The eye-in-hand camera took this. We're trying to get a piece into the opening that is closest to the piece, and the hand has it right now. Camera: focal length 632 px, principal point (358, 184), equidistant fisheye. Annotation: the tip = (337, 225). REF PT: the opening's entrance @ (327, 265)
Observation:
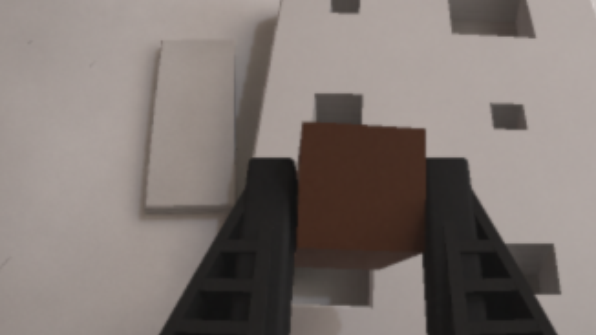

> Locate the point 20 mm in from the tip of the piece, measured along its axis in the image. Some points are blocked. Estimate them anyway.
(346, 211)
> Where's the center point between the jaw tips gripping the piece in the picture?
(358, 174)
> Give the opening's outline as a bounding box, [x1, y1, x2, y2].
[282, 228, 370, 304]
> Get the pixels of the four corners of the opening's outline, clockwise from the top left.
(289, 228), (370, 230), (368, 304), (282, 302)
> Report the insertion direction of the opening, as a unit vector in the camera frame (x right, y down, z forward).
[0.00, 0.58, 0.81]
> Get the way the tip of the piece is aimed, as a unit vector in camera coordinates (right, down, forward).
[-0.12, 0.19, 0.97]
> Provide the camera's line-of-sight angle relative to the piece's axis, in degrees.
9
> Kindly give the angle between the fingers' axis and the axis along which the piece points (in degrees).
65
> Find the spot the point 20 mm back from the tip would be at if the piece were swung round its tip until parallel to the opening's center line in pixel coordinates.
(334, 170)
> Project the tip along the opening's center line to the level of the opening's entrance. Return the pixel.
(339, 262)
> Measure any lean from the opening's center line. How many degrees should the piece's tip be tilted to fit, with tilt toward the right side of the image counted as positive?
5°
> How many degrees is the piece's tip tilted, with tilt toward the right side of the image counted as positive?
-5°
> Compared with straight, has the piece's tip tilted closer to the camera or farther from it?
Farther from the camera.
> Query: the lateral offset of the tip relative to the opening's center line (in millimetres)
3
